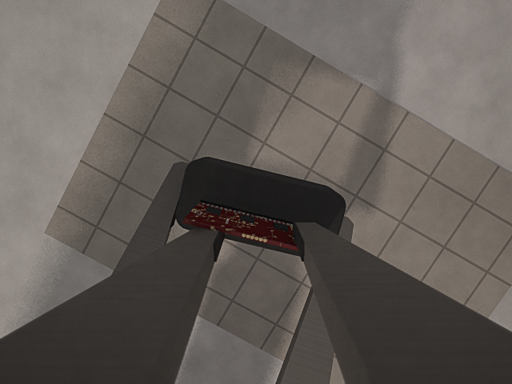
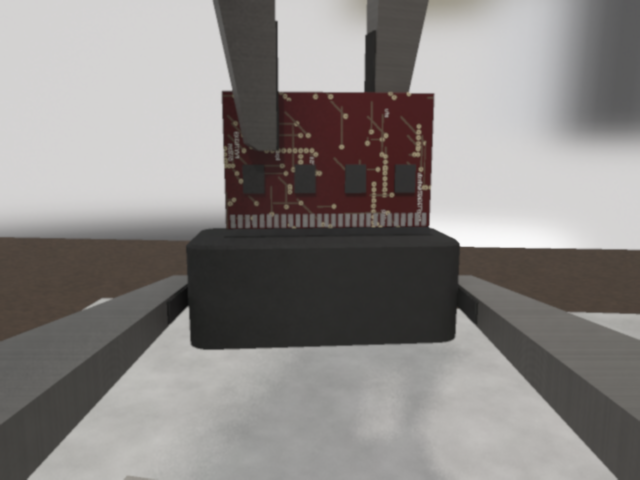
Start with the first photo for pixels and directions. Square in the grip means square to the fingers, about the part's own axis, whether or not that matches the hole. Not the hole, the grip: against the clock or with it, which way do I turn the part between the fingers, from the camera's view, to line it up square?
against
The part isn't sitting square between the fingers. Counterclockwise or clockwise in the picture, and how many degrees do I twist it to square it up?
Counterclockwise, 14°
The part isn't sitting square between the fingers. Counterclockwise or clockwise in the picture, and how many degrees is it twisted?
Clockwise, 14°
